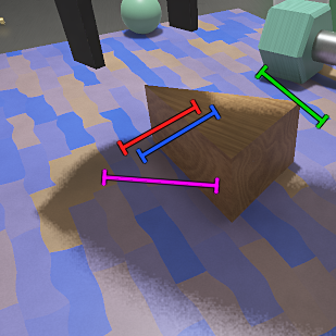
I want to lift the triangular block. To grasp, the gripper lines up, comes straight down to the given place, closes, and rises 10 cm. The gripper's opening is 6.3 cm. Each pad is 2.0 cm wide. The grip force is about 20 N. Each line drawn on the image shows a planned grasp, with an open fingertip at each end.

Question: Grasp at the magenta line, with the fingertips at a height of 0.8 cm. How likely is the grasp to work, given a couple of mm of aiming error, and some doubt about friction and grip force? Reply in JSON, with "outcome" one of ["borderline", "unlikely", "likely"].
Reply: {"outcome": "unlikely"}
